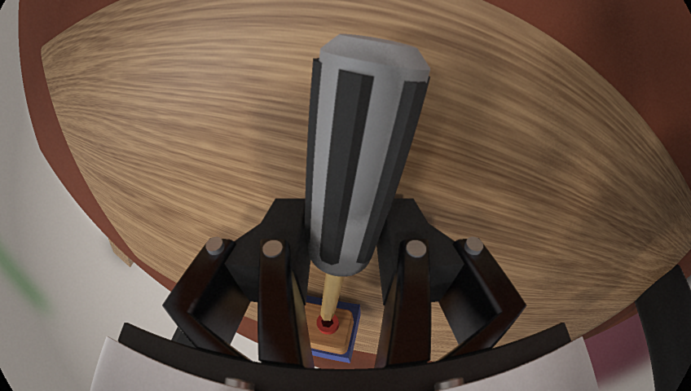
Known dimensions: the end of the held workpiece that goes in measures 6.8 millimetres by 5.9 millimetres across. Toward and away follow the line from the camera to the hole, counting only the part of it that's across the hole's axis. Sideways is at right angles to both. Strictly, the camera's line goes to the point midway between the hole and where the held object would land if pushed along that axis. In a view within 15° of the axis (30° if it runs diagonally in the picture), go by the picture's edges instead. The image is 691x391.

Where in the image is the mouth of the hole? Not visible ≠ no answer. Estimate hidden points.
[327, 322]
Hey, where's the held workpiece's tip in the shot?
[327, 315]
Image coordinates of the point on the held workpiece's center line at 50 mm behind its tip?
[337, 265]
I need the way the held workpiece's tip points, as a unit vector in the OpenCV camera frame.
[-0.13, 0.77, 0.63]
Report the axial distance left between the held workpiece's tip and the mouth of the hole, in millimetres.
9.9 mm
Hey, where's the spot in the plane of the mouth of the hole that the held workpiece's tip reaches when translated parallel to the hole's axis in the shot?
[329, 321]
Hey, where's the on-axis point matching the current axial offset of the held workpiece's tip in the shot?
[324, 316]
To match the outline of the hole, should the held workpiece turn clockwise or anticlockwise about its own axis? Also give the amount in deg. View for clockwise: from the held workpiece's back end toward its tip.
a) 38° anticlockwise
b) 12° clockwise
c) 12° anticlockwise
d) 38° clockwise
b
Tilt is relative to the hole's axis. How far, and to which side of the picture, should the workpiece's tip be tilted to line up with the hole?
11° to the right
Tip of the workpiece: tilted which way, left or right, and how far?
11° to the left
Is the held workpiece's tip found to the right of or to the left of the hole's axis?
right
